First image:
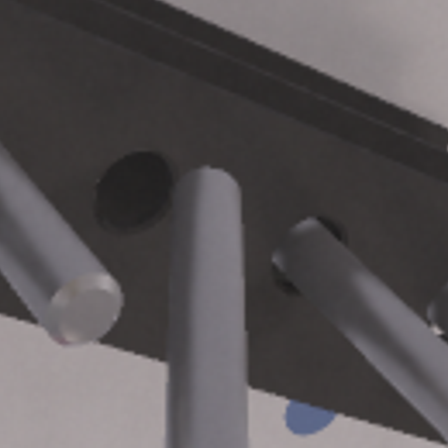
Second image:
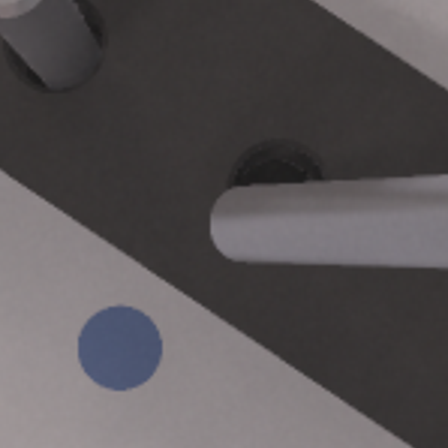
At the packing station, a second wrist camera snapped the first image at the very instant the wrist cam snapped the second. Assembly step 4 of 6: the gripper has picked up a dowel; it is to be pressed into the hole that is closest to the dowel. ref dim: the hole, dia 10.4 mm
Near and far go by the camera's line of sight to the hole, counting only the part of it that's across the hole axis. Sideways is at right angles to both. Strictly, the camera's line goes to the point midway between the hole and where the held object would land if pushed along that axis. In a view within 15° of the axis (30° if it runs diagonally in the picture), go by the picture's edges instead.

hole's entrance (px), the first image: [136, 193]
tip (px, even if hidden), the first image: [206, 193]
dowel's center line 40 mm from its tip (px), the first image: [206, 408]
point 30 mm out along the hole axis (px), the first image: [261, 329]
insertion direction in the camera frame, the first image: [-0.47, -0.37, 0.80]
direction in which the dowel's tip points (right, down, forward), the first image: [0.00, -0.39, 0.92]
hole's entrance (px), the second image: [279, 191]
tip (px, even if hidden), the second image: [239, 224]
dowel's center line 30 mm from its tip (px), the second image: [400, 222]
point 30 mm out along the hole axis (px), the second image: [287, 171]
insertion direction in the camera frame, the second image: [0.03, 0.01, 1.00]
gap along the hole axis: 9.4 mm
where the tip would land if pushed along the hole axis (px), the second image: [239, 227]
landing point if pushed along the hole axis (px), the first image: [169, 155]
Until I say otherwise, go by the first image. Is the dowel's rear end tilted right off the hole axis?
no
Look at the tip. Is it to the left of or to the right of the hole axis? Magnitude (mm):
right, 5.9 mm
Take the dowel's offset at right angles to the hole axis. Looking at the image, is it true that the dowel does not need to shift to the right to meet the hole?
Yes
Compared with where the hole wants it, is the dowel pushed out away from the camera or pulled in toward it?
Pulled in
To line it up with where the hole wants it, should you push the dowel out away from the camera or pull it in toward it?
Push out
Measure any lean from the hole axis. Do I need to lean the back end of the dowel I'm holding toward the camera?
No.
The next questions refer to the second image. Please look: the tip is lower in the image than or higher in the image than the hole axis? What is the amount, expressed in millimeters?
lower, 4.0 mm
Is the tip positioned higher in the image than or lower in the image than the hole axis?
lower
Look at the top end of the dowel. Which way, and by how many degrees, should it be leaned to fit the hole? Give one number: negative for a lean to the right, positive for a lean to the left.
+28°
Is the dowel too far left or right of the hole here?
left
